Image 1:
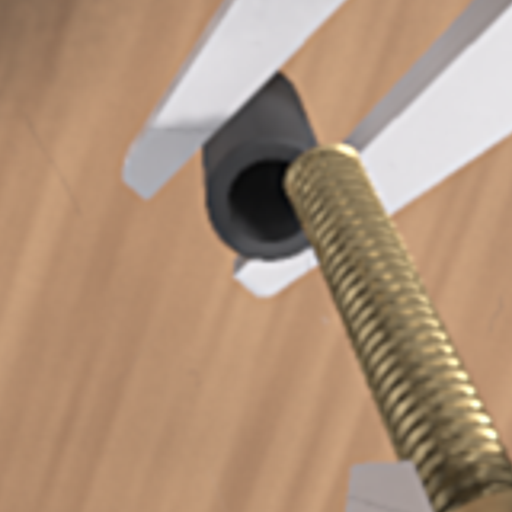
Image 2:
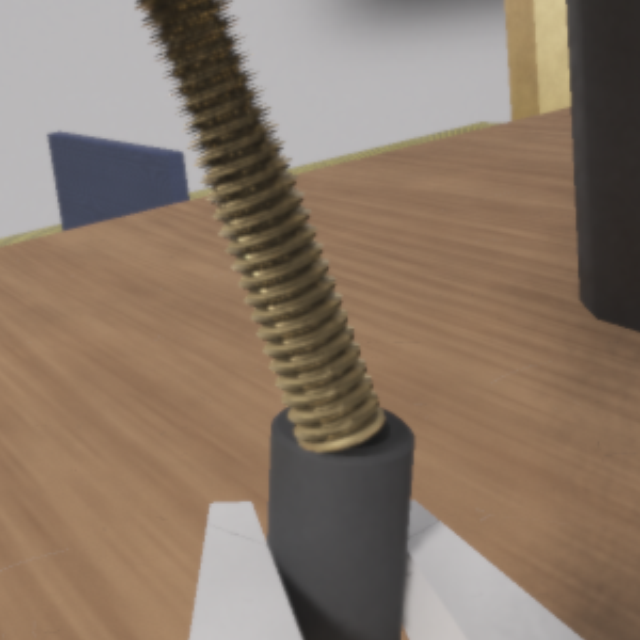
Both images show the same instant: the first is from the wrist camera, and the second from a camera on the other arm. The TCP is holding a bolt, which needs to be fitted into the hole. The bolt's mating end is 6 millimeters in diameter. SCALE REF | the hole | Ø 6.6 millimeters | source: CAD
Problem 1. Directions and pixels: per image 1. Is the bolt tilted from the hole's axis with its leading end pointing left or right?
Left
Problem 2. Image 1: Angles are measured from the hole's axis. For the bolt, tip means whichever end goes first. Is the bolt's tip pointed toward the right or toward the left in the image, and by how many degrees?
Toward the left, 4°
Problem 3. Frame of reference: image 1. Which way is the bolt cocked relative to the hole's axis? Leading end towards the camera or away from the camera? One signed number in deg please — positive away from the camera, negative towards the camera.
-22
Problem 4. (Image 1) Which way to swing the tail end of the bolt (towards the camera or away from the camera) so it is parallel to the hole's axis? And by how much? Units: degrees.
22° towards
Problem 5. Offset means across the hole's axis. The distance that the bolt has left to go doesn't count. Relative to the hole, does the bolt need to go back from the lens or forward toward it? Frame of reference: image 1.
Back from the lens, 1.2 mm.
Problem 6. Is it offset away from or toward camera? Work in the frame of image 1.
Toward
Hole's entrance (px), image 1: (271, 201)
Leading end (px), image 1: (324, 175)
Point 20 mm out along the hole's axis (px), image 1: (293, 296)
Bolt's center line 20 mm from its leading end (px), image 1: (408, 361)
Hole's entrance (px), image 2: (342, 425)
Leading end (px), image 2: (342, 431)
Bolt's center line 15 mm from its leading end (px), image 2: (262, 216)
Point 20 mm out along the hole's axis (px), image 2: (356, 140)
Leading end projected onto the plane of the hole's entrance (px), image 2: (340, 455)
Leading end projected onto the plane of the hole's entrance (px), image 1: (322, 168)
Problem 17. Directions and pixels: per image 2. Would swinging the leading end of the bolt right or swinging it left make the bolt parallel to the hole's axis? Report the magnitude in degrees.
22° left
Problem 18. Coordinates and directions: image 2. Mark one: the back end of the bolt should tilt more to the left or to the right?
right
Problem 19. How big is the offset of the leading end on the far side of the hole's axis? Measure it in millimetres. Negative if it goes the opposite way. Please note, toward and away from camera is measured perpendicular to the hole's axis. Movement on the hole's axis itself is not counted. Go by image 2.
-4.5
